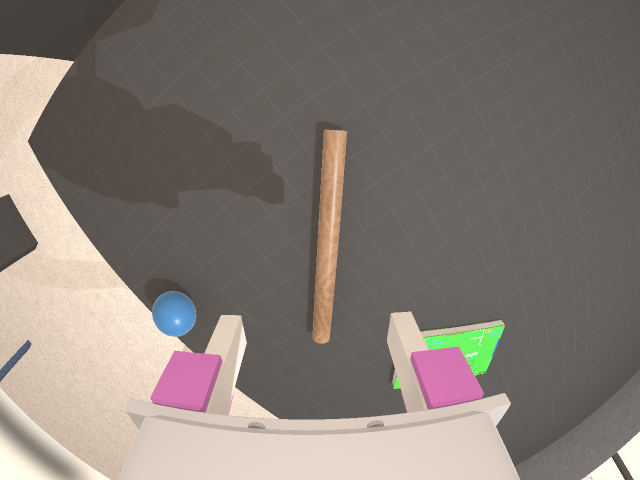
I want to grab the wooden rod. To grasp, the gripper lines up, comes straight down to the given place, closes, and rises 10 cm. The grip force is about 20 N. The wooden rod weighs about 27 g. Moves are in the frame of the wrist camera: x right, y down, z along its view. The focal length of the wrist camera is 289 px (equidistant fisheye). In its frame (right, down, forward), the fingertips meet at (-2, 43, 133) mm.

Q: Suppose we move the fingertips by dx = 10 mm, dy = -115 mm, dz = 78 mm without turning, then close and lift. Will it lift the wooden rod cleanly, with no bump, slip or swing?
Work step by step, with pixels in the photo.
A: Open fingertips: (285, 146) and (376, 145)
Their height above the table: 8 mm
Way in: clear.
The fingers overlap it by 10 mm from their tips.
Width at the pads: 18 mm
Once gripped, the pads press on it head-on.
Weight: about 27 g
Center of mass: (327, 249), 86 mm horizontally from the middle of where it's gripped
The pads can hold that.
Answer: Yes.

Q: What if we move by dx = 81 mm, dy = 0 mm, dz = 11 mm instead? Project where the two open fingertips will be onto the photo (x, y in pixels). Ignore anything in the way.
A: (404, 322) and (510, 310)

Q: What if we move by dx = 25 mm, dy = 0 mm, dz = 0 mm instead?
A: (296, 331) and (437, 323)

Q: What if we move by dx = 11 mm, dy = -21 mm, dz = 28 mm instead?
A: (273, 279) and (396, 276)

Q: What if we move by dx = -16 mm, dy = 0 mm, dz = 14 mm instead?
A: (222, 320) and (353, 320)

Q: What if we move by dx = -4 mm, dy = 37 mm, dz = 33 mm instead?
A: (254, 369) and (366, 368)

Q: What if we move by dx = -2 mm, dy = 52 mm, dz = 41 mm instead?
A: (261, 383) and (367, 382)

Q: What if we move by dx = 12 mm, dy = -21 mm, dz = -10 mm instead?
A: (262, 290) and (420, 286)
